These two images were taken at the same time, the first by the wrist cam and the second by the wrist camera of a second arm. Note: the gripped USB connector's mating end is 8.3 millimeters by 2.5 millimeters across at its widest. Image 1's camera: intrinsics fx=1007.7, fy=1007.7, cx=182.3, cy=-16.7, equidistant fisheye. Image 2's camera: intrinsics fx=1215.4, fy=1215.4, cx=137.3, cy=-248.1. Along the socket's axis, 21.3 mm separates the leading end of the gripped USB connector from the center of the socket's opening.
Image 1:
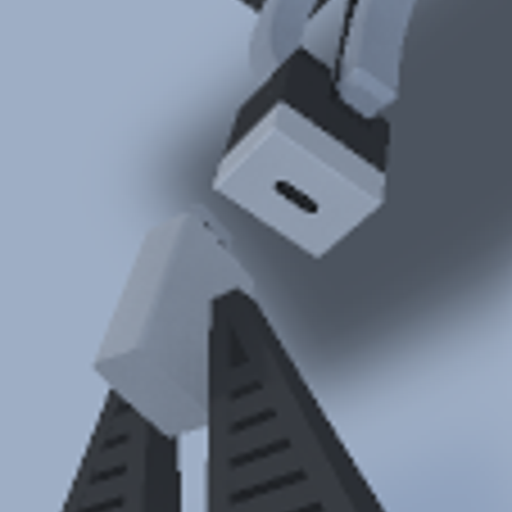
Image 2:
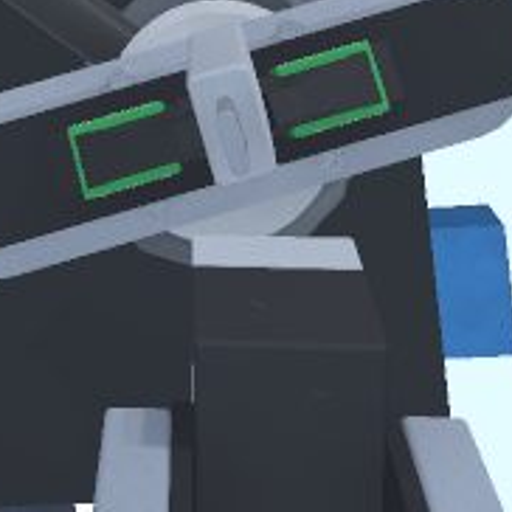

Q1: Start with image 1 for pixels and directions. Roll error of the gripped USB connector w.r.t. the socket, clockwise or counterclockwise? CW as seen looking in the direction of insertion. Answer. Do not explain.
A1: Clockwise
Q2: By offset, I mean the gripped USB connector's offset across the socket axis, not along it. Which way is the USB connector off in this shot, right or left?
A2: It's off to the left.
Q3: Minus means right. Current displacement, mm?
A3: 11.4 mm
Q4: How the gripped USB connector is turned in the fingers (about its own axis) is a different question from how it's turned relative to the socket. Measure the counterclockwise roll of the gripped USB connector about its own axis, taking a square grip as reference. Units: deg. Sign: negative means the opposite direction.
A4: -1
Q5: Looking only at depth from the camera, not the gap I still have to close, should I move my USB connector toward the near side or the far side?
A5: Toward the far side.
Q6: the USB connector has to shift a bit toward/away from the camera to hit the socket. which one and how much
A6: away, 9.1 mm
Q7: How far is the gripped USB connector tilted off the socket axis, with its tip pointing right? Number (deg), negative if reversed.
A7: 0
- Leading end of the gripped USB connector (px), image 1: [212, 223]
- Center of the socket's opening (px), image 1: [296, 197]
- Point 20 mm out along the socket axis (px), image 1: [277, 280]
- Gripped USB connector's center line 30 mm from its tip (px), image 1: [158, 380]
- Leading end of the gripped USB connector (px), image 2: [233, 143]
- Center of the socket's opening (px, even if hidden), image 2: [271, 341]
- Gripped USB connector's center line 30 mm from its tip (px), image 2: [227, 79]
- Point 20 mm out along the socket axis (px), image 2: [260, 263]
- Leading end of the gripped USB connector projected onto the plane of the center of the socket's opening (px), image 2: [240, 207]
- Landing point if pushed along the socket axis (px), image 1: [239, 137]
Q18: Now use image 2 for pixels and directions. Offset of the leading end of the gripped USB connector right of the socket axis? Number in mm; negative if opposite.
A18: -1.4
